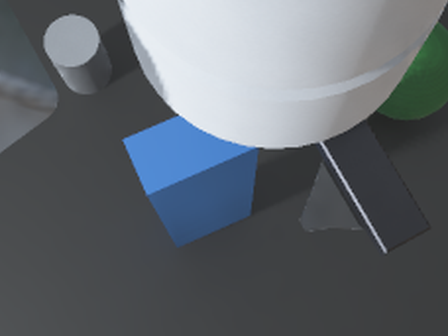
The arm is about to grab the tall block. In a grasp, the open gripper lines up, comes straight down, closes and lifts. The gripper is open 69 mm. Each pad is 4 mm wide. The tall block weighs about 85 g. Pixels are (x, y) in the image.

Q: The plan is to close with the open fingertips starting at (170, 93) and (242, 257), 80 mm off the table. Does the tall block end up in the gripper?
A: Yes.
